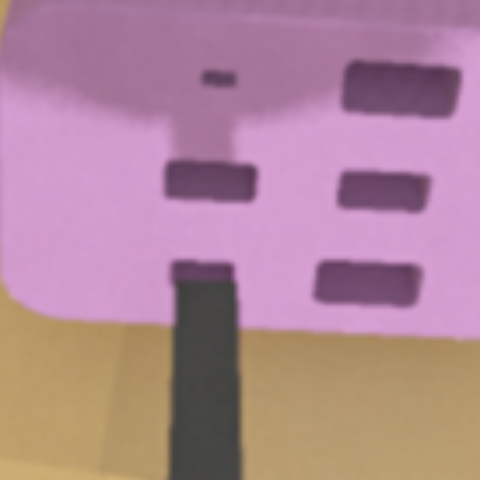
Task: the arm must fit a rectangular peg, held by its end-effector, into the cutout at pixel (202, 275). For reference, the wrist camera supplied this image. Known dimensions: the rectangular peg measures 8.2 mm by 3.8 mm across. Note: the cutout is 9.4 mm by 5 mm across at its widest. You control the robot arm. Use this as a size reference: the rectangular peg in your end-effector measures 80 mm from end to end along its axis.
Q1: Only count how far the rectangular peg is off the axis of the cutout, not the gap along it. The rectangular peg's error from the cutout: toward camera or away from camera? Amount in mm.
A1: Toward camera, 14 mm.
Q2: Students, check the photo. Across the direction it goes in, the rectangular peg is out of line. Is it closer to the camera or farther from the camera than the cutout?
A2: Closer
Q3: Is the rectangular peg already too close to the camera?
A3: Yes
